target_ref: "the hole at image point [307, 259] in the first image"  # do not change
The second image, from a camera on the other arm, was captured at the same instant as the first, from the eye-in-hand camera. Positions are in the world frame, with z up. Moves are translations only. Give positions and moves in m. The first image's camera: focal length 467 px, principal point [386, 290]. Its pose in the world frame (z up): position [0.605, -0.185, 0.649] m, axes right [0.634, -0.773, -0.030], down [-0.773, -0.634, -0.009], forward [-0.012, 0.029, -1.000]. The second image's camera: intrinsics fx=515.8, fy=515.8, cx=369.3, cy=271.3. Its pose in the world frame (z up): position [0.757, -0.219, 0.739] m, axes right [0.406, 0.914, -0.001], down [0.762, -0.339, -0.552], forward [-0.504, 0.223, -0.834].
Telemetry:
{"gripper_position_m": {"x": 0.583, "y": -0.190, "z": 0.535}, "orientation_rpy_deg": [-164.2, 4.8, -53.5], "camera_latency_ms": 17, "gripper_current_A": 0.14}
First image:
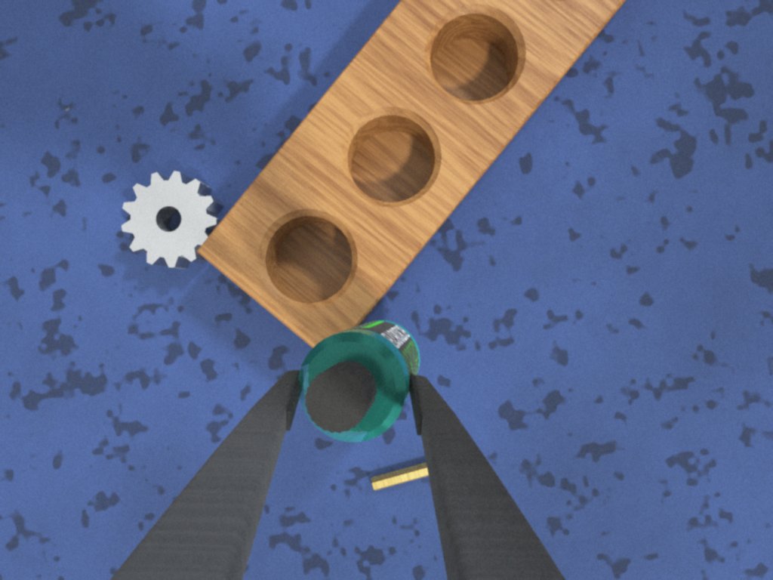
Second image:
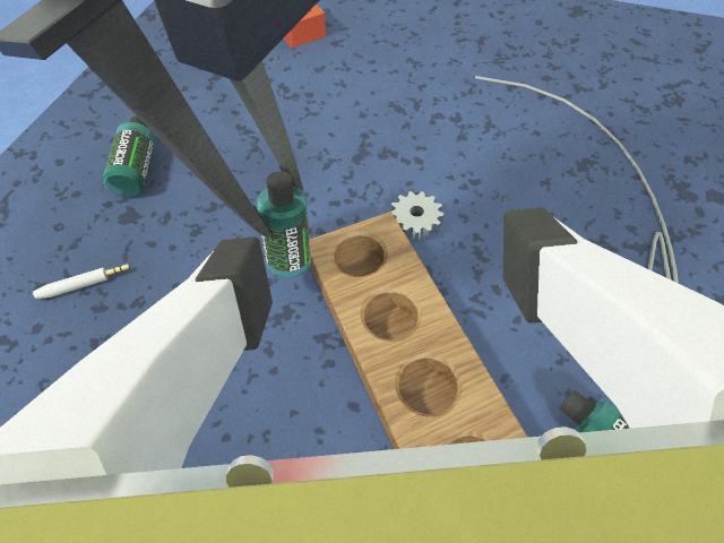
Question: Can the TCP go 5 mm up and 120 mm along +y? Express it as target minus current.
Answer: {"x": 0.000, "y": 0.120, "z": 0.005}

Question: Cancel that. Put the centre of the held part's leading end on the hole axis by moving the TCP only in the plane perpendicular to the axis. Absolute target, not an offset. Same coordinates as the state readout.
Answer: {"x": 0.592, "y": -0.150, "z": 0.535}

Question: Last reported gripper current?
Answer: 0.14 A
